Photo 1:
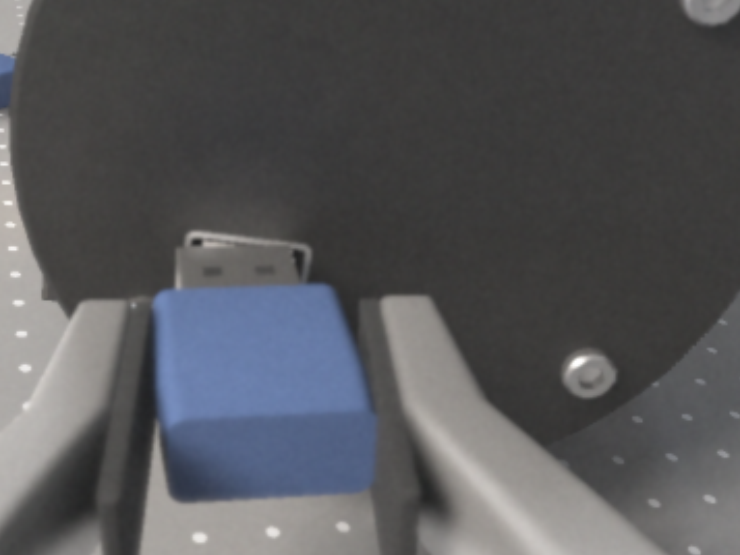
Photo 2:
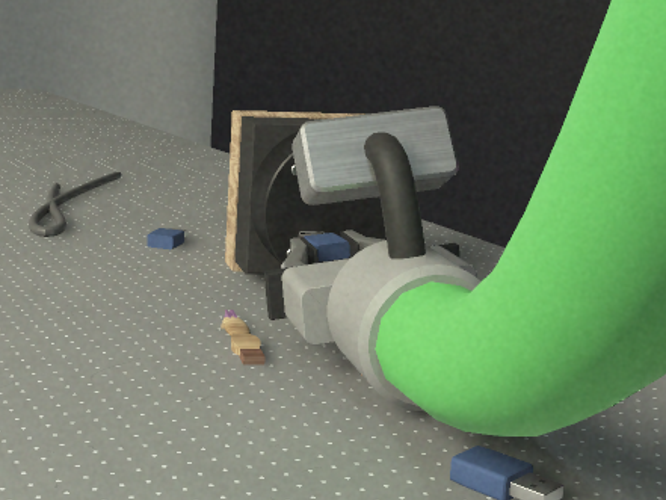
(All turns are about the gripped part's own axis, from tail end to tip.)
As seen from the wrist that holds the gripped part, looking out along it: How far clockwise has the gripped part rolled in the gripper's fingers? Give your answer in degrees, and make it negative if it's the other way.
+3

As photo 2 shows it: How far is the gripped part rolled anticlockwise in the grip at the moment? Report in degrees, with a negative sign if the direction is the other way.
-3
